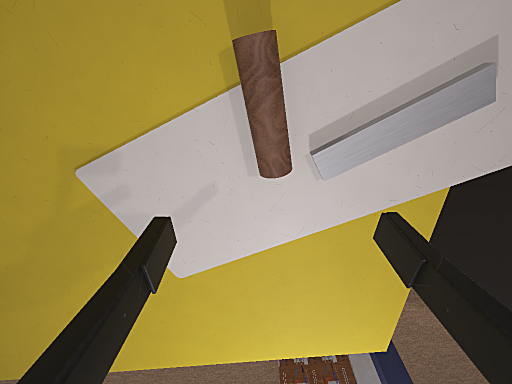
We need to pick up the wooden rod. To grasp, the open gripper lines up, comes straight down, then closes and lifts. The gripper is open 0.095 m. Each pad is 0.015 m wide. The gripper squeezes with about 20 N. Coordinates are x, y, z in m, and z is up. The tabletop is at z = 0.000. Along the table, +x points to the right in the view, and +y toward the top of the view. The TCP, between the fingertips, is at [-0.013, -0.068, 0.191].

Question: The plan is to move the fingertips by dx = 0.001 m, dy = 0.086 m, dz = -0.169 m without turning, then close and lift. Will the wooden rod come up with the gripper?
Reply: Yes.

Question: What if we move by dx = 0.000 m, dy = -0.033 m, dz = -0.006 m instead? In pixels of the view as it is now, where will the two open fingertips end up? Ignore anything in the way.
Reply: [188, 266] and [354, 263]

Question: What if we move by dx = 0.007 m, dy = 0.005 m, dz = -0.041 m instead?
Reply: [204, 179] and [358, 176]
